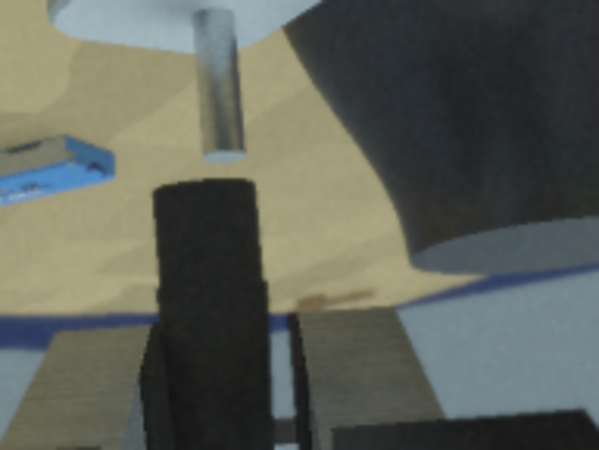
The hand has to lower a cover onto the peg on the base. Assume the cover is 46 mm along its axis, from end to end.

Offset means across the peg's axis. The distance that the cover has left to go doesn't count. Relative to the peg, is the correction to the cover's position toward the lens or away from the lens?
Away from the lens
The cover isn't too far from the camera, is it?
No, it isn't.
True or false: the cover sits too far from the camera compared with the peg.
False
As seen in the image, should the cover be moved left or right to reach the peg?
Right
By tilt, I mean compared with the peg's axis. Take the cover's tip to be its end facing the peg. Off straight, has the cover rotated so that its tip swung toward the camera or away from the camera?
Toward the camera
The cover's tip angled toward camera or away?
toward
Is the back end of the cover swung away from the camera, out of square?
Yes
